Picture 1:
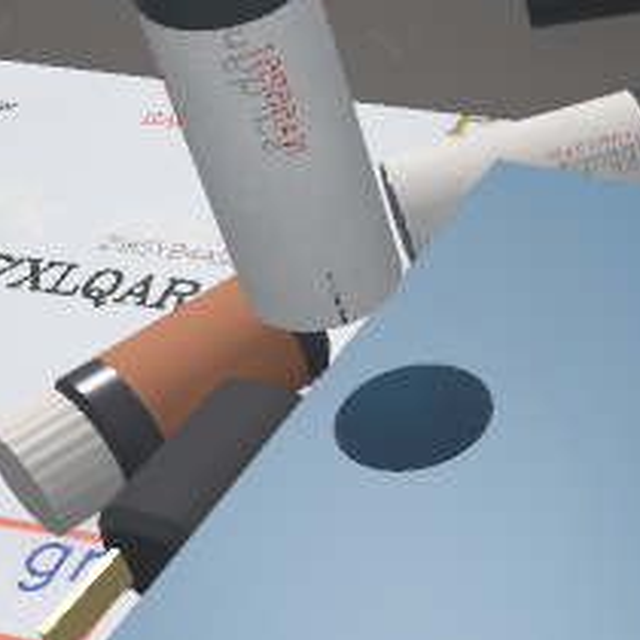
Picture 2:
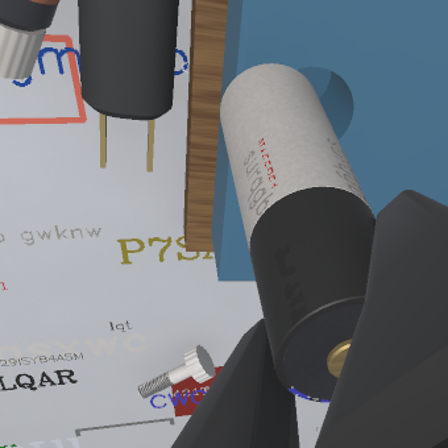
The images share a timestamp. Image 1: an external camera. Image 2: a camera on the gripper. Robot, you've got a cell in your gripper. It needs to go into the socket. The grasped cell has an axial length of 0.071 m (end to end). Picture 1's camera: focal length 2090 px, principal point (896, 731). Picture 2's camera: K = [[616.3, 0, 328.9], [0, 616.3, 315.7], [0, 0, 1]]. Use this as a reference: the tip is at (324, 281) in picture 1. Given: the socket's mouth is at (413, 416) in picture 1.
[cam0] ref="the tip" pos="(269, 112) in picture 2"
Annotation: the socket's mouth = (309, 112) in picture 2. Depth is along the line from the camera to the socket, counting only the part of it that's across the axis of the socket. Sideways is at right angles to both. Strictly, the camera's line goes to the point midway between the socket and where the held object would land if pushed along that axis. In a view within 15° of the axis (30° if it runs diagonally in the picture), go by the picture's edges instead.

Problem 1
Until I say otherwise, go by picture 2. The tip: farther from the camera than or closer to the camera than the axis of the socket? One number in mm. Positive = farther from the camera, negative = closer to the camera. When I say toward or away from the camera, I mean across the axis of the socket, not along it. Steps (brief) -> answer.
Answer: Picture 2: tip at (269, 112), socket at (309, 112)
Picture 1: tip at (324, 281), socket at (413, 416)
Let g be the gap along the axis, d the offset away from picture 2's camera, and s the offset to the right in picture 2
s ≈ -8.4 mm
In picture 2 it looks -3.6 mm out along the axis: 0.46 g + 0.89 d + 0.05 s = -3.6
In picture 1 it looks 20.1 mm out along the axis: 0.77 g - 0.63 d - 0.12 s = 20.1
Solving: g = 15.4 mm, d = -11.5 mm
=> -11.5
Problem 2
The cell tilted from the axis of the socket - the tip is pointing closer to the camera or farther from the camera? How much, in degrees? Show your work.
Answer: Tip at (269, 112)
50 mm back along its center line: (320, 261)
If it were straight, that would be at (319, 255)
The difference has a component of 6.2 px farther from the camera
At about 4.97 px/mm, that's 6.2 / 4.97 = 1.2 mm
Its tail end leans asin(1.2 / 50) = 1° that way, so its tip points closer to the camera
=> 1 degree closer
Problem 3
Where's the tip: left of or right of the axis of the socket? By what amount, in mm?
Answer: 8.4 mm left
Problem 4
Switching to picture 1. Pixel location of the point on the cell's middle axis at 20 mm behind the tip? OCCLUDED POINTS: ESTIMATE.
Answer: (282, 157)
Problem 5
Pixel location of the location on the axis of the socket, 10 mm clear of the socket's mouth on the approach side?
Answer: (396, 359)
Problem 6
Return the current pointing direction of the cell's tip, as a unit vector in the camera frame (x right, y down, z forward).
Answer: [0.05, 0.62, 0.79]
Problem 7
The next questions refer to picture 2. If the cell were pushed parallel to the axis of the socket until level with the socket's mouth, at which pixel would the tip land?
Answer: (259, 82)
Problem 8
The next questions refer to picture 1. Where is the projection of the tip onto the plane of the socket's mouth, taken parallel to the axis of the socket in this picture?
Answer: (353, 369)
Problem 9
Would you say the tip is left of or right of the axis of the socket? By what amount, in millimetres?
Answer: 5.8 mm left
